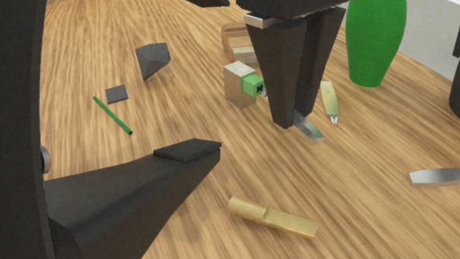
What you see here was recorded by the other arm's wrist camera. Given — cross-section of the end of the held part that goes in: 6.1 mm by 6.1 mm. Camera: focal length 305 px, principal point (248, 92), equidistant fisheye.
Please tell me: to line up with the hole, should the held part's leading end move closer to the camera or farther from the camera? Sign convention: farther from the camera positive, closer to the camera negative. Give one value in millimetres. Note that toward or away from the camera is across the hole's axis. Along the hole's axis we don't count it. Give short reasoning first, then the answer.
Tip at (263, 89), hole at (259, 88)
Gap along the axis ≈ 3.6 mm
Pushed straight in, it lands at (260, 88)
Its miss has a component of 0.4 px farther from the camera
Scale that way ≈ 0.69 px/mm
Offset = 0.4 / 0.69 = 0.6 mm
Answer: -0.6
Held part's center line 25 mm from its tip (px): (280, 104)
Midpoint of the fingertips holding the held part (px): (292, 118)
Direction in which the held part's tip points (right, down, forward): [-0.57, -0.52, 0.63]
